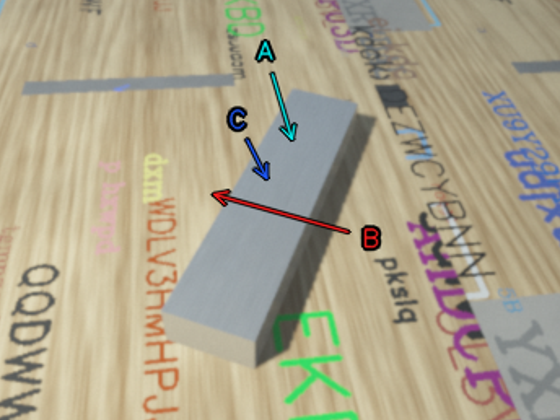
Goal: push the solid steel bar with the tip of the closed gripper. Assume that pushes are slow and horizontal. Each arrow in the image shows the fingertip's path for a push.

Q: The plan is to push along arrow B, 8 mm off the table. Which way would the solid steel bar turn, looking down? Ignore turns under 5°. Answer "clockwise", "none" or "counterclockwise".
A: clockwise
